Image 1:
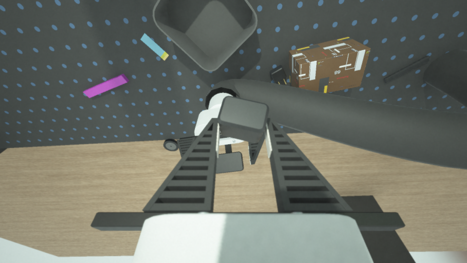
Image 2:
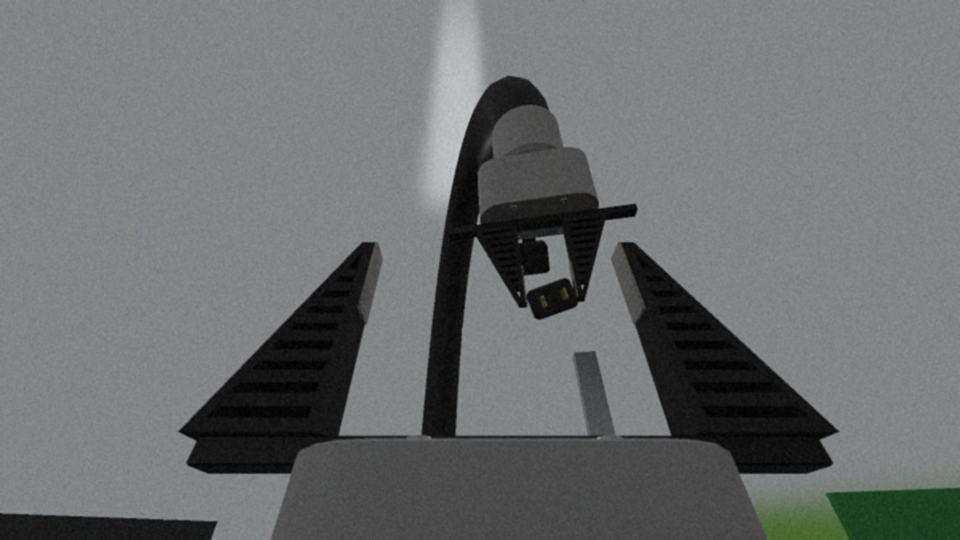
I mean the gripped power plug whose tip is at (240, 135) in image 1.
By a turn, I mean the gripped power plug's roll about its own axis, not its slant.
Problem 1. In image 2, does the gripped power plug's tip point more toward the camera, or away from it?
Toward

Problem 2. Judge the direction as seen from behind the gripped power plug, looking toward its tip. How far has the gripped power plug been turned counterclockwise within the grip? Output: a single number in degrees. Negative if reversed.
-14.1

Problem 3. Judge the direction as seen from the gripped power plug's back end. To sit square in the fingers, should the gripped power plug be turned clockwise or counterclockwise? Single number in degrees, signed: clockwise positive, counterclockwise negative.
-14.1
